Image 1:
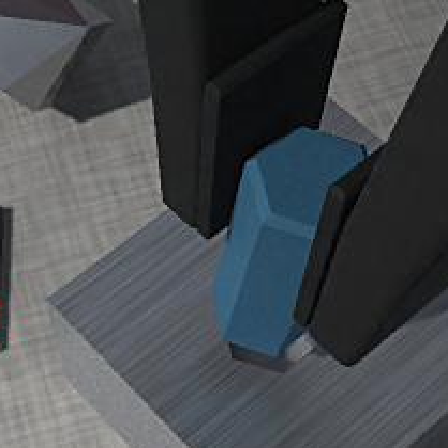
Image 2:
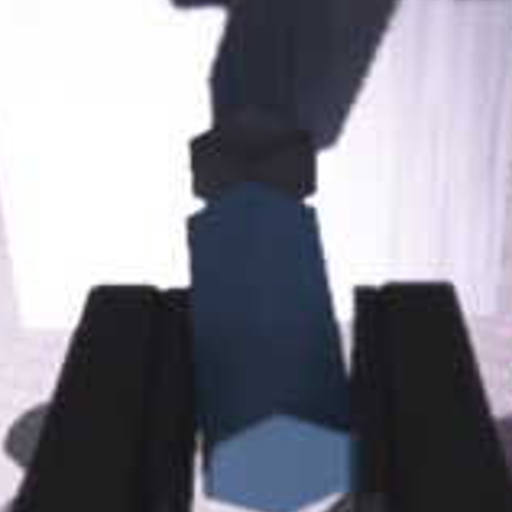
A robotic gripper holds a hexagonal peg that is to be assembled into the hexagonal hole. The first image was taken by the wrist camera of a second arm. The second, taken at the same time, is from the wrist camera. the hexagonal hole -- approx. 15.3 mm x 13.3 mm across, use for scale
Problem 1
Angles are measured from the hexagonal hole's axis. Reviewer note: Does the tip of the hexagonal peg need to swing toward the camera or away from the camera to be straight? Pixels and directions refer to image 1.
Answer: The tip needs to swing 2.5° toward the camera.
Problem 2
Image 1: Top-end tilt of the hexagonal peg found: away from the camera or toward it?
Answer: The top end is tilted 2.5° toward the camera.
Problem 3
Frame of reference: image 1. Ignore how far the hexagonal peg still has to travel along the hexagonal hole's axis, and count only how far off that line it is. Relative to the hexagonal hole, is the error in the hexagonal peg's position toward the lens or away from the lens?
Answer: Toward the lens
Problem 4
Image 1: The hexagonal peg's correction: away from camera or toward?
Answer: Away from the camera.
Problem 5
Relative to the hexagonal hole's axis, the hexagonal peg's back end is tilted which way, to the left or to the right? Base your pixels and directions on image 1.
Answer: Right
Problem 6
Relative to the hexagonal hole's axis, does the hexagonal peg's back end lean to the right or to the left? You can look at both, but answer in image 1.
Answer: Right
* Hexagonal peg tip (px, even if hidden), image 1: (261, 311)
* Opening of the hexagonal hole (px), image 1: (269, 328)
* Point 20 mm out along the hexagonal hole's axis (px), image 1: (292, 249)
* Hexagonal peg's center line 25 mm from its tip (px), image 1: (304, 206)
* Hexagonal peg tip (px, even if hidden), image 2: (250, 234)
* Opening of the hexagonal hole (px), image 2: (253, 167)
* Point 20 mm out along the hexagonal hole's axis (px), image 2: (253, 302)
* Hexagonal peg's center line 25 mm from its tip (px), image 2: (274, 424)
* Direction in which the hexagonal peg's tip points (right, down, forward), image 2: [-0.11, -0.58, 0.81]
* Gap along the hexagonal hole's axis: 7 mm
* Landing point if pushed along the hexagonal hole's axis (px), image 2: (250, 187)
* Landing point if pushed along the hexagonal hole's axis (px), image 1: (255, 337)
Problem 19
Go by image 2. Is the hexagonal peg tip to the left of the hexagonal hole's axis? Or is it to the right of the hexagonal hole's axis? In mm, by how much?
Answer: 0 mm
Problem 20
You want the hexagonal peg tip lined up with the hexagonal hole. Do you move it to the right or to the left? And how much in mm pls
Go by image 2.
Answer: 0 mm
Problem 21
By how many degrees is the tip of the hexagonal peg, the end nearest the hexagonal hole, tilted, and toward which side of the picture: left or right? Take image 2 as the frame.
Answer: 4.8° to the left
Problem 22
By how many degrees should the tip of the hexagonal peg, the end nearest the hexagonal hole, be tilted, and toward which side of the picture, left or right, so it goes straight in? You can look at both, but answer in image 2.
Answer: 4.8° to the right
